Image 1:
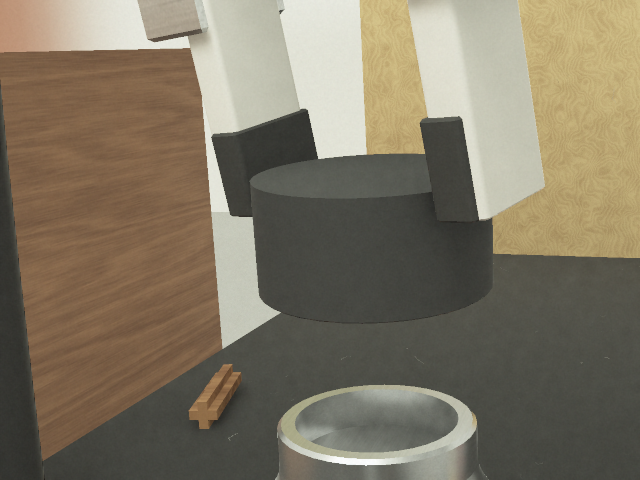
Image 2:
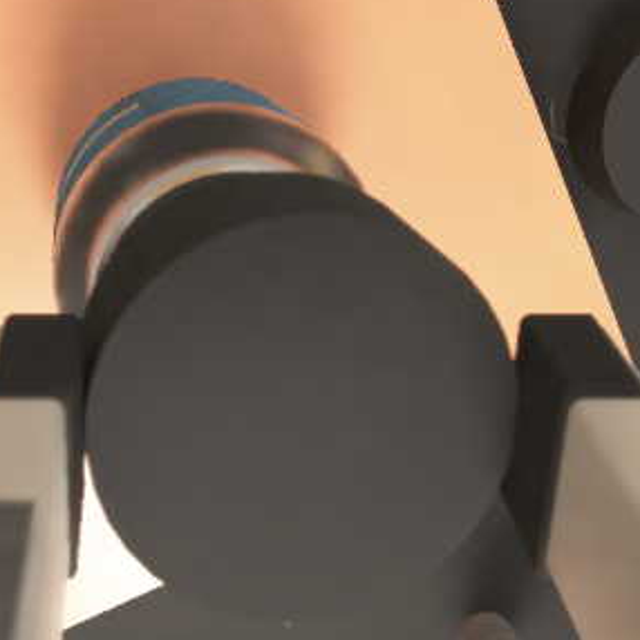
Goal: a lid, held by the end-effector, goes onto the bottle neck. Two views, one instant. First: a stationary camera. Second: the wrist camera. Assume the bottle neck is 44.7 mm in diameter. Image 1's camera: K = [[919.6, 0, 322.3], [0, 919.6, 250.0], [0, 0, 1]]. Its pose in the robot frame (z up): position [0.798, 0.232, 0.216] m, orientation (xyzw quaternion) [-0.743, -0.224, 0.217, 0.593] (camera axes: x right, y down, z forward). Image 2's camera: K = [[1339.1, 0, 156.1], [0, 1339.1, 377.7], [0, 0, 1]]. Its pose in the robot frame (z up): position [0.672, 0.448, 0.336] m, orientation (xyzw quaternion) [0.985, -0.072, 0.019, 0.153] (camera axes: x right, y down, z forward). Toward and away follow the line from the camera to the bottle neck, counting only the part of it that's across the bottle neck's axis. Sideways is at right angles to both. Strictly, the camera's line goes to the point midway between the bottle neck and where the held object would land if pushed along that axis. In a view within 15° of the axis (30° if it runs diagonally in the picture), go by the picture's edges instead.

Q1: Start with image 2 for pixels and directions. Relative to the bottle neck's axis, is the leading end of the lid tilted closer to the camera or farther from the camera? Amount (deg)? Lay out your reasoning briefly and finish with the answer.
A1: Leading end at [267, 359]
20 mm back along its center line: [296, 414]
If it were straight, that would be at [290, 408]
The difference has a component of 8.1 px farther from the camera
At about 7.88 px/mm, that's 8.1 / 7.88 = 1.0 mm
Its rear end leans asin(1.0 / 20) = 3° that way, so its leading end points closer to the camera
=> 3° closer
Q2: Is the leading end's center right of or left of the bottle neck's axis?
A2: right
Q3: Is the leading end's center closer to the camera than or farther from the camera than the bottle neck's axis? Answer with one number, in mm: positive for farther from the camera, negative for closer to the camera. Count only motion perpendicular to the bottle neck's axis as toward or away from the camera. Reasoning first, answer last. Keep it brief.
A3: Image 2: leading end at [267, 359], bottle neck at [236, 309]
Image 1: leading end at [374, 284], bottle neck at [376, 418]
Let g be the gap along the axis, d the offset away from image 2's camera, and s the offset to the right in image 2
s ≈ 0.9 mm
In image 2 it looks 7.8 mm out along the axis: 0.28 g + 0.96 d - 0.01 s = 7.8
In image 1 it looks 28.6 mm out along the axis: 0.93 g - 0.36 d - 0.11 s = 28.6
Solving: g = 30.6 mm, d = -0.8 mm
=> -0.8
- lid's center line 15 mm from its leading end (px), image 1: [371, 217]
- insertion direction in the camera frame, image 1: [0.06, 0.98, 0.20]
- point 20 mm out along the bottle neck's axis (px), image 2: [252, 345]
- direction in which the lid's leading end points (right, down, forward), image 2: [-0.09, -0.34, 0.94]
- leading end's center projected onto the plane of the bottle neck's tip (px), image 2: [239, 303]
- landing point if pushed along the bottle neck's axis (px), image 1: [381, 417]
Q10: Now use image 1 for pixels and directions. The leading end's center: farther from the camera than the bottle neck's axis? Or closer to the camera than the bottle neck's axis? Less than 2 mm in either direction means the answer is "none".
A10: none
